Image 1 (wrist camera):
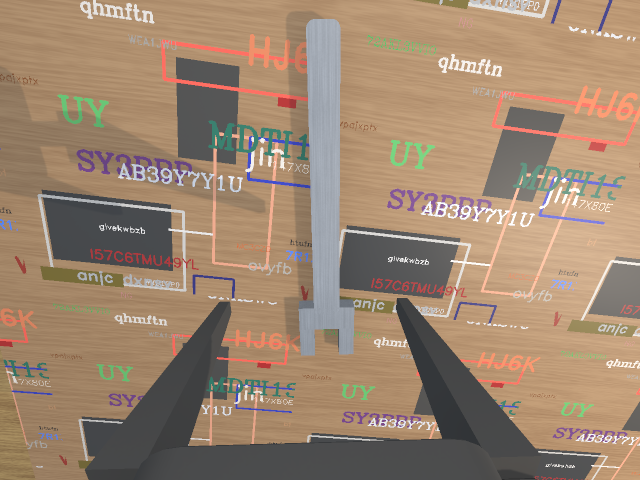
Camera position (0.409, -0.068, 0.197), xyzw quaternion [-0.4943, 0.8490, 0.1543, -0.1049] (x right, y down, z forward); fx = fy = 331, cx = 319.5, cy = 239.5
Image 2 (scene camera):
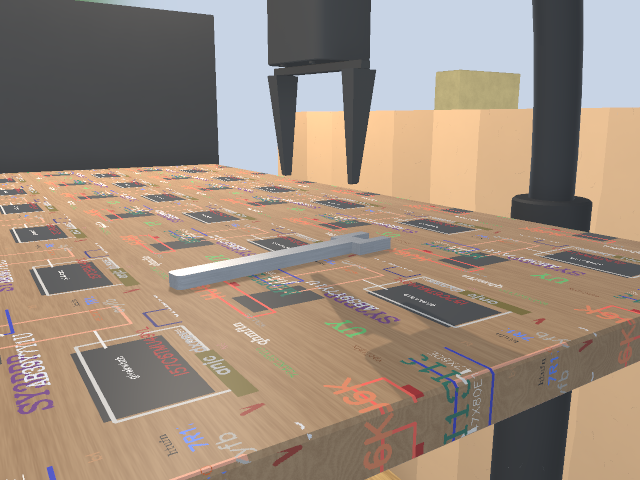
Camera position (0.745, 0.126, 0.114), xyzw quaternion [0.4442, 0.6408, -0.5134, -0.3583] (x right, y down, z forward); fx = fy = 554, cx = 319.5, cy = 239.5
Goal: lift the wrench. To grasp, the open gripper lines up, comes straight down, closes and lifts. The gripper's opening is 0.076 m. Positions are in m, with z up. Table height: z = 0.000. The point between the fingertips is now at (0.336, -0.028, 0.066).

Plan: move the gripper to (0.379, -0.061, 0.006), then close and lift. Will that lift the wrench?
Yes.
